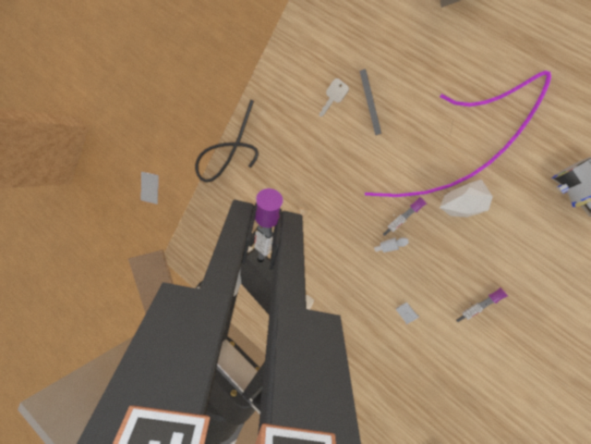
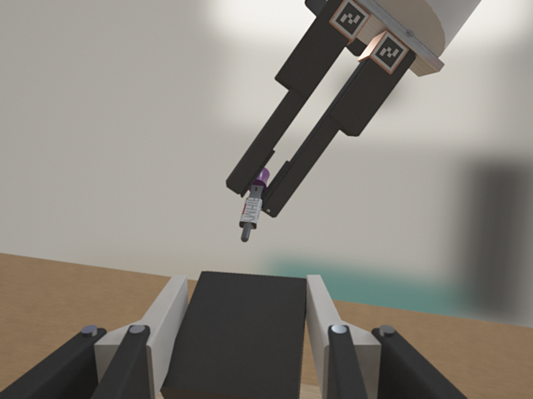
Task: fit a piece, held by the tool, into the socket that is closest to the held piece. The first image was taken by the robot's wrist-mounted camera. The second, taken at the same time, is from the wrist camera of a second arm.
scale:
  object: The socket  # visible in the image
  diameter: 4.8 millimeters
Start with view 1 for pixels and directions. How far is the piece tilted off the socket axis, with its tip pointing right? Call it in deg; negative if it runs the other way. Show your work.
Tip at x=261, y=257
50 mm back along its center line: x=267, y=213
If it were straight, that would be at x=269, y=216
The difference has a component of 2.5 px left
At about 2.1 px/mm, that's 2.5 / 2.1 = 1.2 mm
Its back end leans asin(1.2 / 50) = 1° that way, so its tip points right
=> +1

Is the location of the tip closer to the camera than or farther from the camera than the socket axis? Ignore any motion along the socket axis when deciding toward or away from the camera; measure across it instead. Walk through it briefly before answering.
View 1: tip at x=261, y=257, socket at x=260, y=259
View 2: tip at x=244, y=240, socket at x=226, y=280
Let g be the gap along the axis, d the offset away from view 1's camera, and s the offset to the right in view 1
s ≈ 0.2 mm
In view 1 it looks 1.6 mm out along the axis: 0.39 g + 0.92 d = 1.6
In view 2 it looks 21.9 mm out along the axis: 0.79 g - 0.58 d - 0.2 s = 21.9
Solving: g = 22.2 mm, d = -7.7 mm
=> closer
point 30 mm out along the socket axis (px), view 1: x=264, y=240
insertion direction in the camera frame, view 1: [-0.17, 0.48, 0.86]
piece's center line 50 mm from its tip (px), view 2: x=257, y=184
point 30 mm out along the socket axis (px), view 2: x=239, y=237
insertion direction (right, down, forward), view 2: [-0.15, 0.60, -0.78]
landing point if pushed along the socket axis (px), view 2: x=234, y=273
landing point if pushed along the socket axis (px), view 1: x=258, y=270

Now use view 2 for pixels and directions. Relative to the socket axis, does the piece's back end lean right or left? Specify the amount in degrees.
left, 2°

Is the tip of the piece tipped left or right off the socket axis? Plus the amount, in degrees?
right, 2°
